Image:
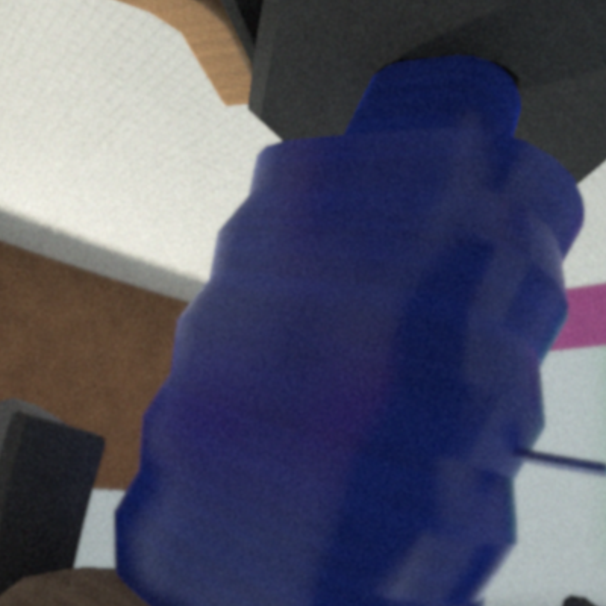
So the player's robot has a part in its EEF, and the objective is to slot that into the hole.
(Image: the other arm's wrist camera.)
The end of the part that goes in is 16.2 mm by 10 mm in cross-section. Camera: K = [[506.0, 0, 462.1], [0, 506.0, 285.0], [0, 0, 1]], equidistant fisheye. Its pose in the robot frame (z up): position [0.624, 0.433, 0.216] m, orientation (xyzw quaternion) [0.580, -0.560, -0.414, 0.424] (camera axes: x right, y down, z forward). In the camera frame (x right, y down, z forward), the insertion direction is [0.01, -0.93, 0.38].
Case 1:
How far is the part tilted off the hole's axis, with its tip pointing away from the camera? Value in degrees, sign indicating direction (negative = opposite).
0

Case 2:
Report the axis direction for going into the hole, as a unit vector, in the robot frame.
[-0.08, 0.00, -1.00]

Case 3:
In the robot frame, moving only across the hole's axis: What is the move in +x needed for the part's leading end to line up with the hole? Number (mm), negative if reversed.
-1.9

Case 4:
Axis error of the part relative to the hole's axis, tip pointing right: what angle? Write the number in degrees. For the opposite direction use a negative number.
14

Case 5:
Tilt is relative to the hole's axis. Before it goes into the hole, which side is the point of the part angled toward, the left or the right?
It's angled toward the right.

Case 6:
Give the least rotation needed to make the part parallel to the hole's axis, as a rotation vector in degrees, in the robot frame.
[14, -1, -1]

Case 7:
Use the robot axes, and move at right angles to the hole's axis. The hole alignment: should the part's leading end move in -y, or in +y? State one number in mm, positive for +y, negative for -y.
-0.2

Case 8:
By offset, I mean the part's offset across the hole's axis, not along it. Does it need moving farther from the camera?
Yes.

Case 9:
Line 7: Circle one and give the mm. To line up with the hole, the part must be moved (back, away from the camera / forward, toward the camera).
Back, away from the camera, 1.9 mm

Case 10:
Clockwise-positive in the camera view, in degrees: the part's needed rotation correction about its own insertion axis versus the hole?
21°

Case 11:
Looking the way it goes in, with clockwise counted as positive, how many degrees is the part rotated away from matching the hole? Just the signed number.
-21

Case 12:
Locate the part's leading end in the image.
[444, 93]

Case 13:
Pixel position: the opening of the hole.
[446, 92]

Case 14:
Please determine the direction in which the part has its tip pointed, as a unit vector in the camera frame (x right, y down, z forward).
[0.25, -0.89, 0.38]

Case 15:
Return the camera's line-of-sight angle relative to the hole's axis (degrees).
46°

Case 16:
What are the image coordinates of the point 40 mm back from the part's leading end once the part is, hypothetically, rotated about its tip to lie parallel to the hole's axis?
[433, 533]

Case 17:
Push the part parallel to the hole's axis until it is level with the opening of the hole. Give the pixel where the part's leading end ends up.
[444, 80]
